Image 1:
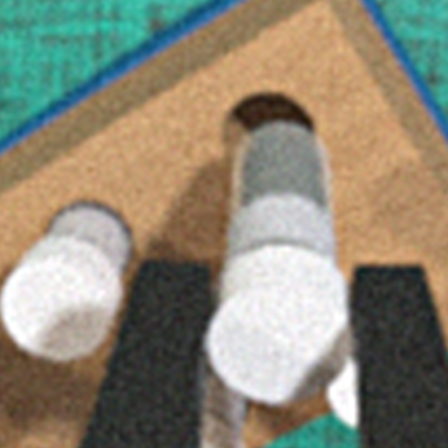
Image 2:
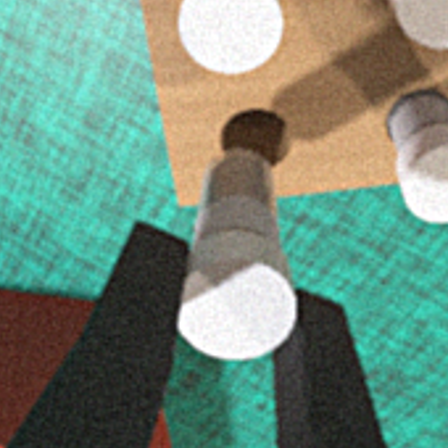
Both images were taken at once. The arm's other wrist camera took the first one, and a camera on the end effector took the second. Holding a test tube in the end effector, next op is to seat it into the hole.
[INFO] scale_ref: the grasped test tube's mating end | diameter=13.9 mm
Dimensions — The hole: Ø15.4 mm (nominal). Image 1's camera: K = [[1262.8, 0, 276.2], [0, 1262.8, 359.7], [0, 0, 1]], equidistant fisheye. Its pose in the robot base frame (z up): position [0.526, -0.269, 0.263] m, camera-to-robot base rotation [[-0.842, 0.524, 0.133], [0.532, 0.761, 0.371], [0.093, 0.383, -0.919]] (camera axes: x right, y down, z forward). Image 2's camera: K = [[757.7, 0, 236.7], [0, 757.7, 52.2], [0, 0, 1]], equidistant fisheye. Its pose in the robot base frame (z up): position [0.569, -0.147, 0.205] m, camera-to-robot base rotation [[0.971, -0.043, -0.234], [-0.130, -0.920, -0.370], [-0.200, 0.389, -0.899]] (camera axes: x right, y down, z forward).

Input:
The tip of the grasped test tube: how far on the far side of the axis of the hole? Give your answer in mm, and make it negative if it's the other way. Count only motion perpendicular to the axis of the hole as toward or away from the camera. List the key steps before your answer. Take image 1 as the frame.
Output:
Image 1: tip at (282, 163), hole at (268, 137)
Image 2: tip at (238, 180), hole at (255, 140)
Let g be the gap along the axis, d the offset away from image 1's camera, and s the offset to the right in image 1
s ≈ 2.8 mm
In image 1 it looks 3.3 mm out along the axis: 0.32 g + 0.95 d - 0.02 s = 3.3
In image 2 it looks 7.8 mm out along the axis: 0.48 g - 0.71 d - 0.52 s = 7.8
Solving: g = 16.4 mm, d = -2.0 mm
Answer: -2.0
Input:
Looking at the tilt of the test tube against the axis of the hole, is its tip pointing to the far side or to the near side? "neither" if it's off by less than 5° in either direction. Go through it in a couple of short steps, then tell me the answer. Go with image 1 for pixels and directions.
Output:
If it were straight, the test tube would be seen about 20° from end-on
It's seen about 27° from end-on
Its tail end leans 27 - 20 = 7° to the far side, so its tip points to the near side
Answer: Near side
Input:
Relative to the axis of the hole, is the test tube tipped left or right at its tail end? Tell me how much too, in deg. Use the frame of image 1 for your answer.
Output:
5° right
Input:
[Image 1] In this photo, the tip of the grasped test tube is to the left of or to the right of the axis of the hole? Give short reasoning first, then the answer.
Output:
Tip at (282, 163), hole at (268, 137)
Gap along the axis ≈ 16.5 mm
Pushed straight in, it lands at (288, 128)
Its miss has a component of 17.8 px right
Scale that way ≈ 6.3 px/mm
Offset = 17.8 / 6.3 = 2.8 mm
Answer: Right
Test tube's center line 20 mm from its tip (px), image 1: (281, 231)
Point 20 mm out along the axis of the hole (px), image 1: (259, 179)
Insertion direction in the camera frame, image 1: [0.06, -0.47, 0.88]
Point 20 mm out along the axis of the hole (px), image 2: (256, 190)
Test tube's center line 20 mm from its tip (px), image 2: (237, 227)
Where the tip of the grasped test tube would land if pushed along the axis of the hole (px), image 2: (239, 140)
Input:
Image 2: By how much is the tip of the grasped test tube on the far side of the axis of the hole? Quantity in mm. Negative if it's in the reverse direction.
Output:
0.0
